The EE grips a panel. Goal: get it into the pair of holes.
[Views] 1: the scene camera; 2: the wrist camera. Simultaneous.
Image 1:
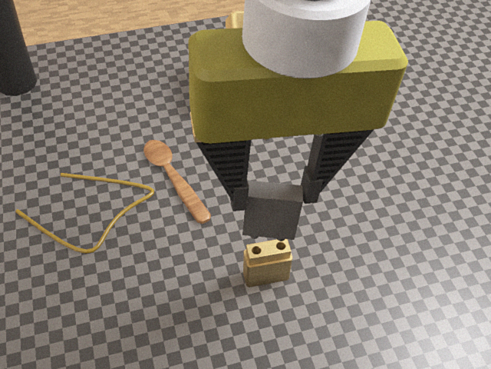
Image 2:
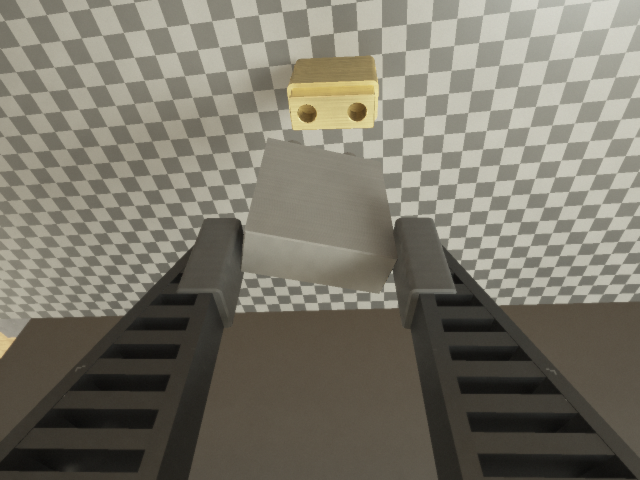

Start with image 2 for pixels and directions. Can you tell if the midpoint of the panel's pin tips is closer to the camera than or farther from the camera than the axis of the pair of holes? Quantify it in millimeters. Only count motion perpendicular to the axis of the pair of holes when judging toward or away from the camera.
5.7 mm farther

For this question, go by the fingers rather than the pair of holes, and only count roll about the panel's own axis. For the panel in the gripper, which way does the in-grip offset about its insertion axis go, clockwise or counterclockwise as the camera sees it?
clockwise
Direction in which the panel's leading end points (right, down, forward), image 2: [0.01, -0.69, 0.72]
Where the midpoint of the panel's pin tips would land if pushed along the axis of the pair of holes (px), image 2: [324, 124]

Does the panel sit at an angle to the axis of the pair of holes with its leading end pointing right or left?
Left

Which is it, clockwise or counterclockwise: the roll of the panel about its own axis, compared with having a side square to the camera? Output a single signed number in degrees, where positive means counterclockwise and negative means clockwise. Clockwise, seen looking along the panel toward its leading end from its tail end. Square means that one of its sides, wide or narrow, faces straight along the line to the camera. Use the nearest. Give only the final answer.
-11
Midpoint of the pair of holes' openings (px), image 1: [268, 248]
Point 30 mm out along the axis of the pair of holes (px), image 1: [270, 228]
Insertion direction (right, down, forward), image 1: [-0.02, 0.63, 0.78]
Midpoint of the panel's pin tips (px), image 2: [320, 154]
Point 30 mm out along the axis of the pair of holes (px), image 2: [329, 146]
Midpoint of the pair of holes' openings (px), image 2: [332, 113]
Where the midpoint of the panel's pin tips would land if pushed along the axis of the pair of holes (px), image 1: [265, 253]
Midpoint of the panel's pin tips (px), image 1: [267, 236]
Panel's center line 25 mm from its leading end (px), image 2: [319, 191]

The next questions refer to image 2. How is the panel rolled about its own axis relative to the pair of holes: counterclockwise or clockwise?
Clockwise

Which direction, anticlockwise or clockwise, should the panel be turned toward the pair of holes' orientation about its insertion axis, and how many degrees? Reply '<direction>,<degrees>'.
anticlockwise,16
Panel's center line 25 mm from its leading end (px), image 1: [270, 218]

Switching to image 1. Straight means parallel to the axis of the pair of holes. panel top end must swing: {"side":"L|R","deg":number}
{"side":"L","deg":2}

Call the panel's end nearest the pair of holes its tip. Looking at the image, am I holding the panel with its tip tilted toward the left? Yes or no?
Yes

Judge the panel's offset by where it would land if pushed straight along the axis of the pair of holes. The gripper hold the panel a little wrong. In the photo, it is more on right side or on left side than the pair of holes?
Left side
